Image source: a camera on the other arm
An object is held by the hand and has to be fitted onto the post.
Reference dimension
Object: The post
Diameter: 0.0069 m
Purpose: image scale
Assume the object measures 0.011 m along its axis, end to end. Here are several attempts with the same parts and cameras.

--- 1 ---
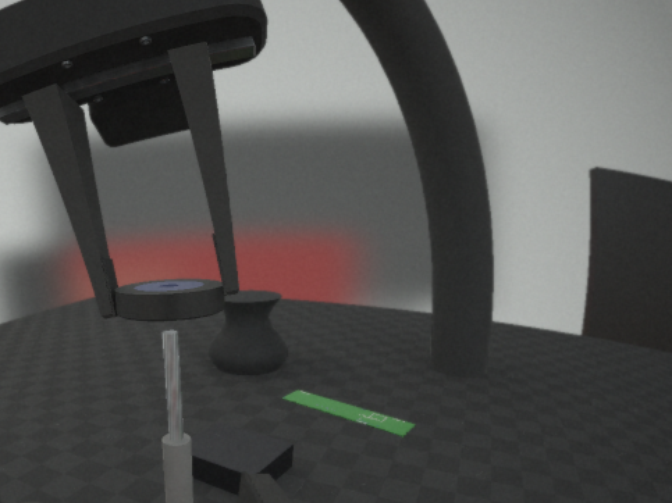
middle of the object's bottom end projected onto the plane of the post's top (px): (172, 333)
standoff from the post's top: 10 mm

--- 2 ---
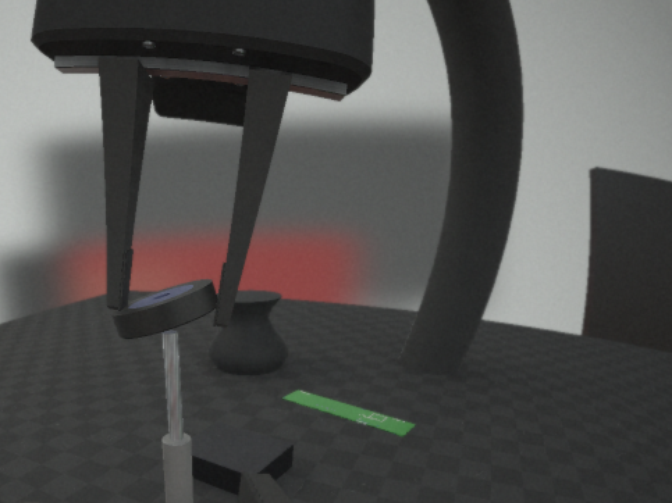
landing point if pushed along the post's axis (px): (170, 332)
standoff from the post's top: 6 mm

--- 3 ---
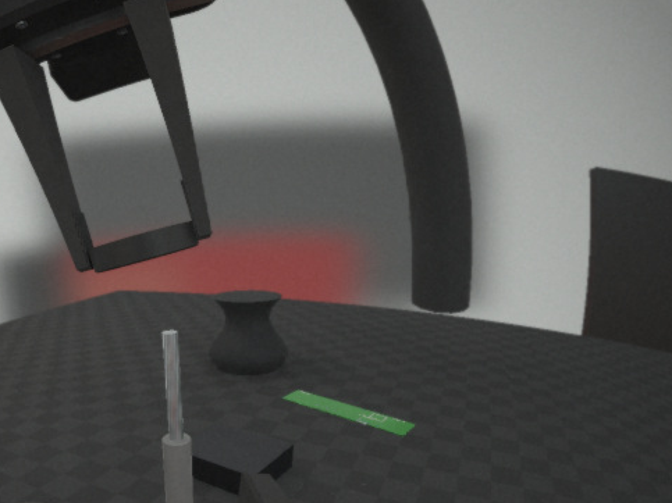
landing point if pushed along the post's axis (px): (153, 332)
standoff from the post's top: 33 mm

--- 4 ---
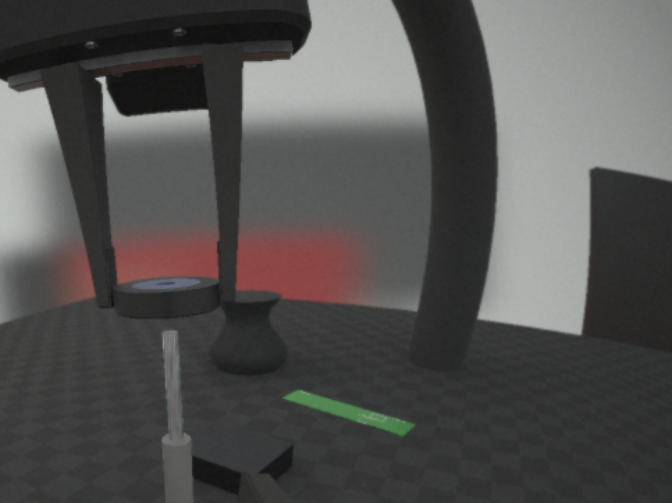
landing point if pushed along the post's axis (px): (169, 331)
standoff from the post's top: 11 mm

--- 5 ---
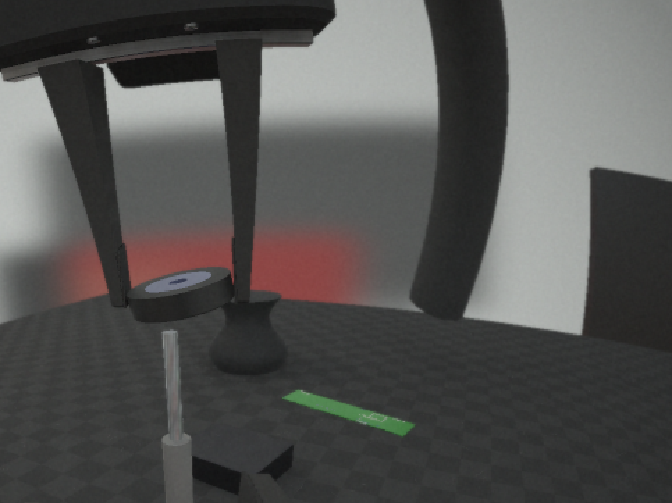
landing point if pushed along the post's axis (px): (185, 330)
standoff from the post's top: 11 mm

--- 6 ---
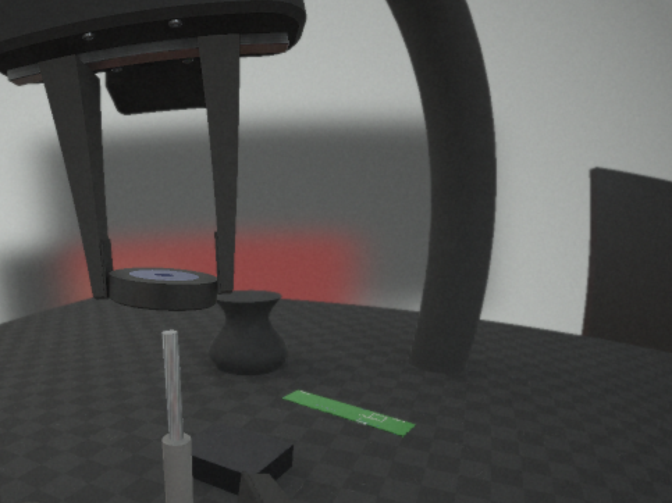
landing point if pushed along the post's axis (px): (165, 333)
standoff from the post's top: 15 mm
